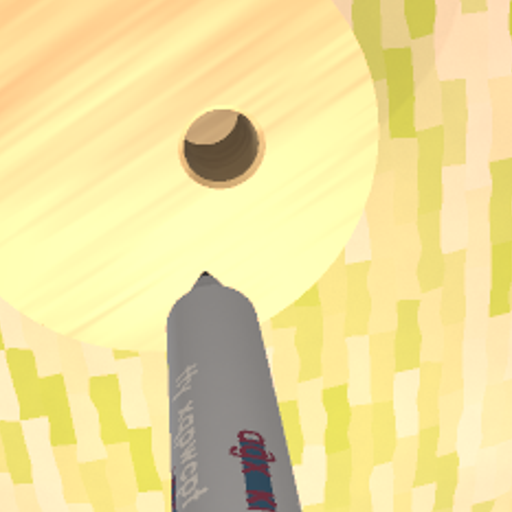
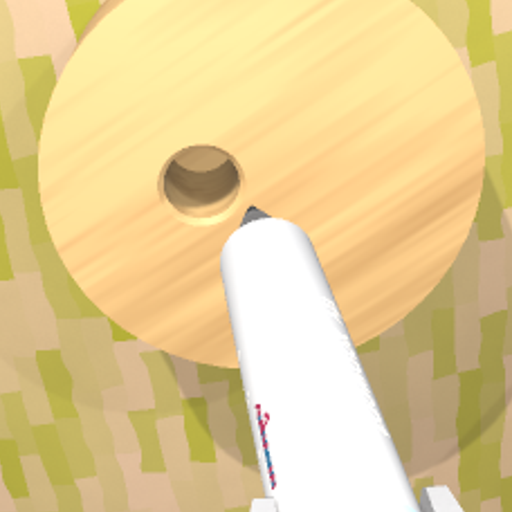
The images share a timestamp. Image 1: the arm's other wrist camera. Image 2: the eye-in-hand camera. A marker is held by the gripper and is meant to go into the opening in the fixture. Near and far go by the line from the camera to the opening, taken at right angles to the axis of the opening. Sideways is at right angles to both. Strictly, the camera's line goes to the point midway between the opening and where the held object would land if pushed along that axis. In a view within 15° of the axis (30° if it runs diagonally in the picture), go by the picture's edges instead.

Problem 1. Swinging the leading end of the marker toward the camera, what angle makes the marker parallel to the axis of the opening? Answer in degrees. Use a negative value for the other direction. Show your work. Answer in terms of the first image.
Leading end at x=205, y=275
50 mm back along its center line: x=223, y=407
If it were straight, that would be at x=242, y=408
The difference has a component of 7.3 px toward the camera
At about 4.95 px/mm, that's 7.3 / 4.95 = 1.5 mm
Its rear end leans asin(1.5 / 50) = 2° that way, so its leading end points away from the camera
Answer: 2

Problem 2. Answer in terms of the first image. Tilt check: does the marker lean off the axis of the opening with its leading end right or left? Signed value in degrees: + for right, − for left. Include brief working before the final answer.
Leading end at x=205, y=275
50 mm back along its center line: x=223, y=407
If it were straight, that would be at x=242, y=408
The difference has a component of 17.8 px left
At about 6.24 px/mm, that's 17.8 / 6.24 = 2.9 mm
Its rear end leans asin(2.9 / 50) = 3° that way, so its leading end points right
Answer: 3

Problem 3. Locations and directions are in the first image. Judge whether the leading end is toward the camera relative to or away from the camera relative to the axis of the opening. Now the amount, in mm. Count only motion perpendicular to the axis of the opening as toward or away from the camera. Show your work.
The first image: leading end at x=205, y=275, opening at x=222, y=147
The second image: leading end at x=251, y=209, opening at x=201, y=186
Let g be the gap along the axis, d the offset away from the first image's camera, and s the offset to the right in the first image
s ≈ -14.1 mm
In the first image it looks 22.8 mm out along the axis: 0.33 g + 0.94 d + 0.09 s = 22.8
In the second image it looks 5.2 mm out along the axis: 0.39 g - 0.86 d + 0.32 s = 5.2
Solving: g = 45.9 mm, d = 9.5 mm
Answer: away, 9.5 mm

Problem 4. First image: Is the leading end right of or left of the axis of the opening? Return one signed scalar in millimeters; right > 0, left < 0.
-14.1
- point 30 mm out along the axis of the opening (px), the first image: x=241, y=187
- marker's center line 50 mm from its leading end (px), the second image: x=292, y=344
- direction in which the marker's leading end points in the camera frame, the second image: [-0.06, -0.28, 0.96]
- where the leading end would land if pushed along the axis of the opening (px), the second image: x=240, y=134
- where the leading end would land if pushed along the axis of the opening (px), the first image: x=183, y=199

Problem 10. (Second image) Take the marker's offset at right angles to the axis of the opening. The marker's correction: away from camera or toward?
Away from the camera.
